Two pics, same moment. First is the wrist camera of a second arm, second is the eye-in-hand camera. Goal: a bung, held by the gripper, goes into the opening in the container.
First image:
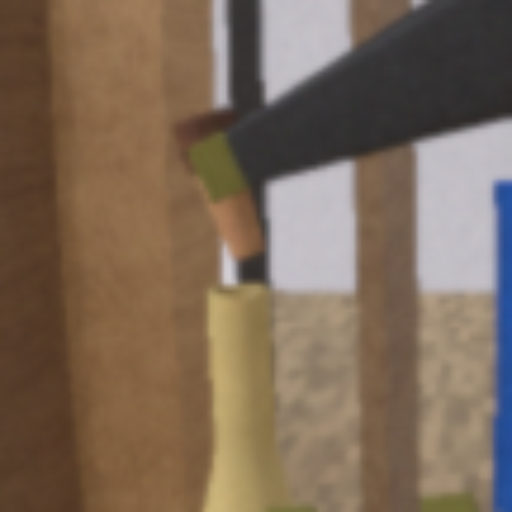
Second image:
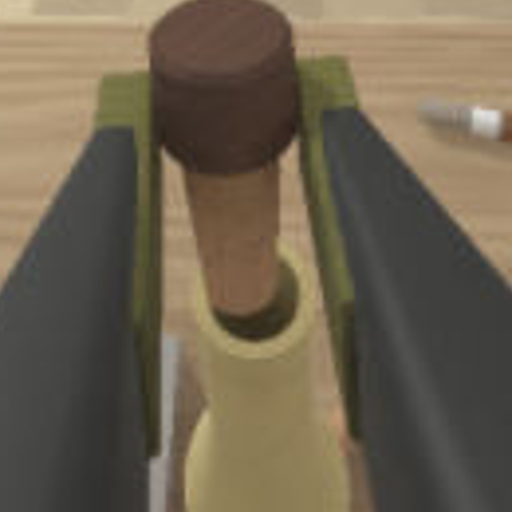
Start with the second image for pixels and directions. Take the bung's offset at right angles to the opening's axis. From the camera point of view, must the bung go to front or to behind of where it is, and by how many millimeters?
To behind, 3 mm

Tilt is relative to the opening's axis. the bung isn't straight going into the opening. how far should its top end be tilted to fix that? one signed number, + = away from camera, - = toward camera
-16°

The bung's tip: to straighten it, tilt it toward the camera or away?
Away, by 16°.

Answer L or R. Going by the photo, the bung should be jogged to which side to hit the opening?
R

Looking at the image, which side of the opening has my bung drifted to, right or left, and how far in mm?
Left, 2 mm

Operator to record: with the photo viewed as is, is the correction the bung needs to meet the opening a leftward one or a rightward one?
Rightward
